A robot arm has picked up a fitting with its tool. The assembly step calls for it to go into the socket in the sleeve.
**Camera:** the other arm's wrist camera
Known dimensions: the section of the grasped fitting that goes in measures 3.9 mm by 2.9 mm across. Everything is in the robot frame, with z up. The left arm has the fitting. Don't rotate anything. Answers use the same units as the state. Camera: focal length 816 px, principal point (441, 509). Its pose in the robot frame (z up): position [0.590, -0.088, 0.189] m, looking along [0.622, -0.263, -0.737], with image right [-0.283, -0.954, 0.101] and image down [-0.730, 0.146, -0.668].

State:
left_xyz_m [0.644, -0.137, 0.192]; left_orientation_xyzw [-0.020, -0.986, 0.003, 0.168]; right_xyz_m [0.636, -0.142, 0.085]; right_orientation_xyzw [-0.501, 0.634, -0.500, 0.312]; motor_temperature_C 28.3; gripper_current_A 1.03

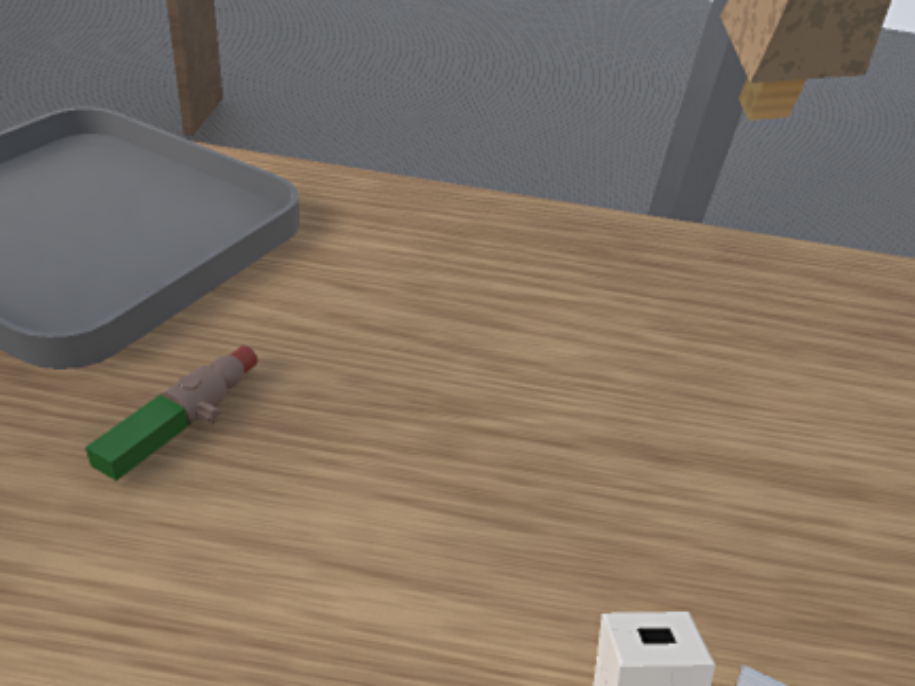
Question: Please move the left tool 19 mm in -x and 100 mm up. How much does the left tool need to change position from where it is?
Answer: [-0.019, 0.000, 0.100]

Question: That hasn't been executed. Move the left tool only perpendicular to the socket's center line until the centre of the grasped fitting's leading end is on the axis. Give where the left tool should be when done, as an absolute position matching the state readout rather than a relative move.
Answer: [0.646, -0.136, 0.191]
